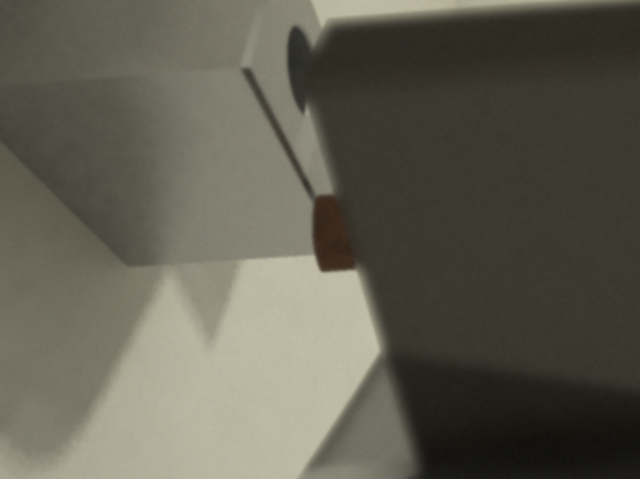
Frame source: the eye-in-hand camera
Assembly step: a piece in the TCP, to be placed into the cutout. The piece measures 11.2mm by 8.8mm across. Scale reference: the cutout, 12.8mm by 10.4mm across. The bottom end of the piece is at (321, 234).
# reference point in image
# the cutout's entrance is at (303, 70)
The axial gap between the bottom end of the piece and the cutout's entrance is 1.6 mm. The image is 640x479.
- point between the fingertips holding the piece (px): (551, 179)
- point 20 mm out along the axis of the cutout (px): (440, 60)
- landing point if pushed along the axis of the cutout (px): (310, 234)

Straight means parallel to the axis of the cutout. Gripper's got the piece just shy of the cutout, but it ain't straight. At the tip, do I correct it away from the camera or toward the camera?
Away

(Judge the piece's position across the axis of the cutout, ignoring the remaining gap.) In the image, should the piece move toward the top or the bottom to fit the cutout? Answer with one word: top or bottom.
top

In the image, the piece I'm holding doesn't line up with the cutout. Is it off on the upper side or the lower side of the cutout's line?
lower

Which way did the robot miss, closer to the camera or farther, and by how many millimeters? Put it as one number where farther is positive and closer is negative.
-3.1 mm

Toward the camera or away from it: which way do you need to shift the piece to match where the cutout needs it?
Away

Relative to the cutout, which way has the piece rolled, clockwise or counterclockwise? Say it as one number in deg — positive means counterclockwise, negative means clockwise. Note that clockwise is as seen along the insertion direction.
-16
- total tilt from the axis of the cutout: 4°
